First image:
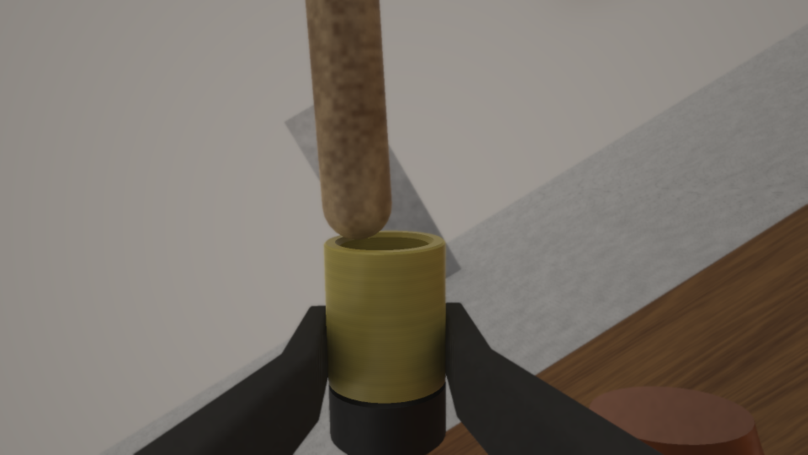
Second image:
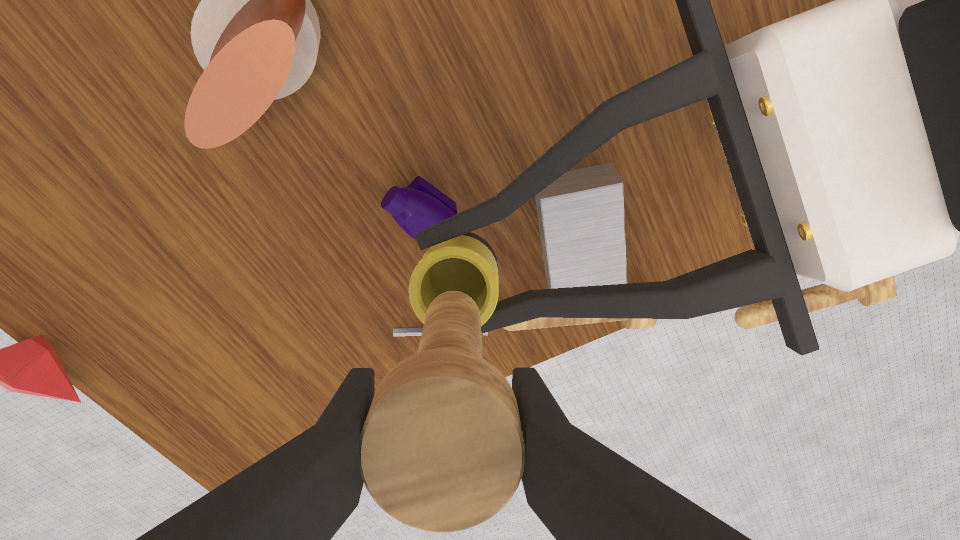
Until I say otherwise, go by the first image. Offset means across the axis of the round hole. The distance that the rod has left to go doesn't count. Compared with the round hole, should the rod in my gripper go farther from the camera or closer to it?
It should go closer to the camera.
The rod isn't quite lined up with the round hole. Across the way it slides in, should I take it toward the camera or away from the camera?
toward
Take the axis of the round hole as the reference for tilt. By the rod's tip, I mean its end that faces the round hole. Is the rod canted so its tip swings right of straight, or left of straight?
Right
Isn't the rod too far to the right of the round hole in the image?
No
